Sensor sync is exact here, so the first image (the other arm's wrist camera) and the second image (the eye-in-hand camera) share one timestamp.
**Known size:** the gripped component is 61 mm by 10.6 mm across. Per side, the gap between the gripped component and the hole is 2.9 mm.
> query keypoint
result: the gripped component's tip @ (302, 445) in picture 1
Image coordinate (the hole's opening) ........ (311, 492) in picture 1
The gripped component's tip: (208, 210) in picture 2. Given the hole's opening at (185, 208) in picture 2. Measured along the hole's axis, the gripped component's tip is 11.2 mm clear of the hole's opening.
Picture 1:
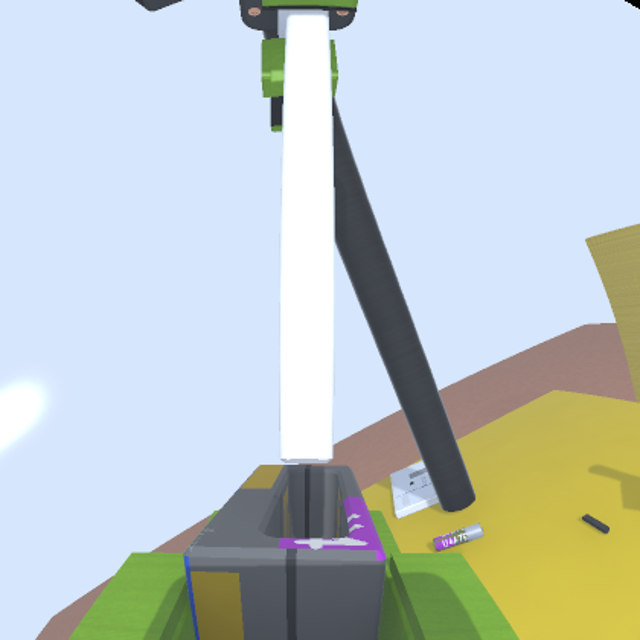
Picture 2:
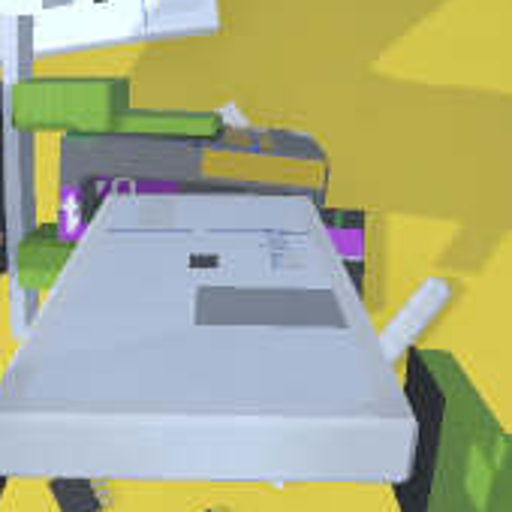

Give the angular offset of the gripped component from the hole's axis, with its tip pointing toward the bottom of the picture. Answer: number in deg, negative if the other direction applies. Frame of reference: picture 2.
0
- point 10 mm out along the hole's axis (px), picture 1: (311, 454)
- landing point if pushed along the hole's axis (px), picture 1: (301, 486)
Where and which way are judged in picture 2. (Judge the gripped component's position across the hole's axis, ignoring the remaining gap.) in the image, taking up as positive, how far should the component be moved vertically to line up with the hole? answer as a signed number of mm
-2.1 mm
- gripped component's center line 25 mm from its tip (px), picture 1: (302, 353)
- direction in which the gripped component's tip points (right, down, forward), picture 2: [0.01, -0.49, 0.87]
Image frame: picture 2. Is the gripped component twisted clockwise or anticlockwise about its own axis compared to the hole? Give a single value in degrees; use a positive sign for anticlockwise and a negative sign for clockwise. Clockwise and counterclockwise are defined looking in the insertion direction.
+4
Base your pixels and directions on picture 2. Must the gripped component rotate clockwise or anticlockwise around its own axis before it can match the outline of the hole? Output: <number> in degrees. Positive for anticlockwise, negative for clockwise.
-4
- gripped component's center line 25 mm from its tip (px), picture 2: (207, 232)
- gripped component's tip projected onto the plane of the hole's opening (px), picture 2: (209, 202)
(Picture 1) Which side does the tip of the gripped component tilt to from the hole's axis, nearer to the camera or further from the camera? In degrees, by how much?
0°
